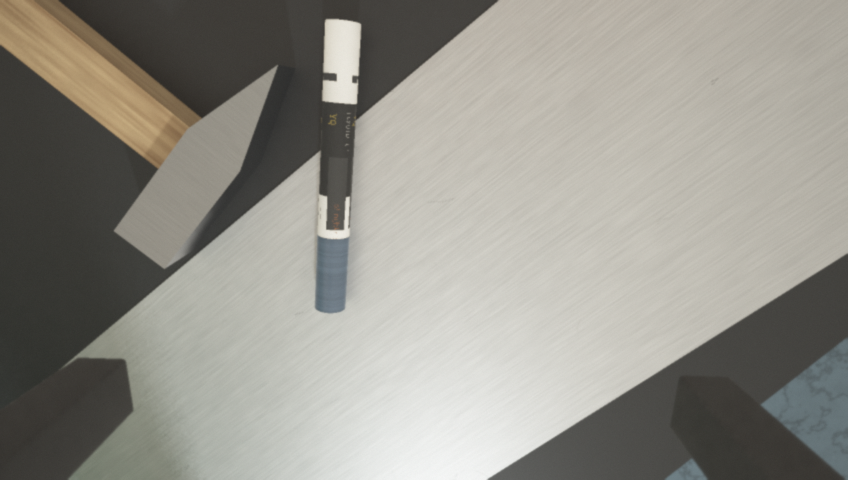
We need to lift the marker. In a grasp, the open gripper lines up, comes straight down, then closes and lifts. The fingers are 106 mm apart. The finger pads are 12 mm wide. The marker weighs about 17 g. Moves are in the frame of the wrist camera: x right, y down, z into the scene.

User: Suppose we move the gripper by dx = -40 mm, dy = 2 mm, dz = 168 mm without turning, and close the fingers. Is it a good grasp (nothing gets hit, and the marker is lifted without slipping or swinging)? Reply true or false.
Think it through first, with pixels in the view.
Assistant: Open fingertips: (240, 297) and (440, 303)
Their height above the table: 7 mm
Way in: clear.
The fingers overlap it by 9 mm from their tips.
Width at the pads: 10 mm
Once gripped, the pads press on it head-on.
Weight: about 17 g
Center of mass: (336, 176), 66 mm horizontally from the middle of where it's gripped
The pads can hold that.
Answer: true

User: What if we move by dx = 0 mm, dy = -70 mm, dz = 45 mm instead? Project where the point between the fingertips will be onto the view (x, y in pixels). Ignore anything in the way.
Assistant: (408, 99)

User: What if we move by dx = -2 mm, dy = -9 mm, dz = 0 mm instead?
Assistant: (388, 347)
